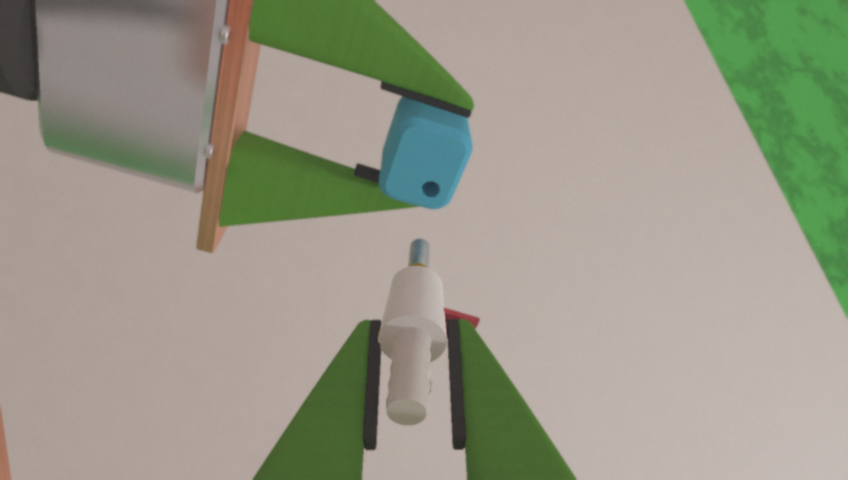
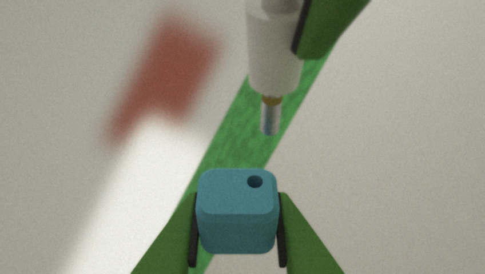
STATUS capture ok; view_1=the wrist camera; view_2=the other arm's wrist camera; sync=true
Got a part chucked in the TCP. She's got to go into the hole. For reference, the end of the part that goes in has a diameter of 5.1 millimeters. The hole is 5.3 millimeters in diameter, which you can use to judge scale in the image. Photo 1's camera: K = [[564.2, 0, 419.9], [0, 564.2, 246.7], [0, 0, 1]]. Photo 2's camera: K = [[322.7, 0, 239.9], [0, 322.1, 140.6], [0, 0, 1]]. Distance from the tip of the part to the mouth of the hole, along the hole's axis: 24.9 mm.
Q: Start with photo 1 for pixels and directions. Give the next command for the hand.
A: Swing the part's tail end 3 deg right, pivoting on its tip. Shift the part 3.2 mm right and 2.1 mm to the near side. Then push it straight in.
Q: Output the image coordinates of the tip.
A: (420, 246)
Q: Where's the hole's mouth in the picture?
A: (430, 189)
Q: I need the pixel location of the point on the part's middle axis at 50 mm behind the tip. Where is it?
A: (407, 402)
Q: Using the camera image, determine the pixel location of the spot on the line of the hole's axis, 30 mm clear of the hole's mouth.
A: (432, 251)
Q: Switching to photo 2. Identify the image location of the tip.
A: (269, 129)
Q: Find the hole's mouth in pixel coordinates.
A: (254, 181)
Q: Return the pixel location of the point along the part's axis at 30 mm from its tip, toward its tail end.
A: (278, 26)
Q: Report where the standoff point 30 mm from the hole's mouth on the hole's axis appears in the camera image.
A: (258, 109)
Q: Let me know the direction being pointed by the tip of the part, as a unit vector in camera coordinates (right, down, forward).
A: [0.00, 0.69, 0.72]
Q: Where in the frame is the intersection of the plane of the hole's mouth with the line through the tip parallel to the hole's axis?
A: (264, 186)
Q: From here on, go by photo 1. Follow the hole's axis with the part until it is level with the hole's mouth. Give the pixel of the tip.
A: (419, 196)
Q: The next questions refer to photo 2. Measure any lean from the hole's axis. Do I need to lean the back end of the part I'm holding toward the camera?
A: No.
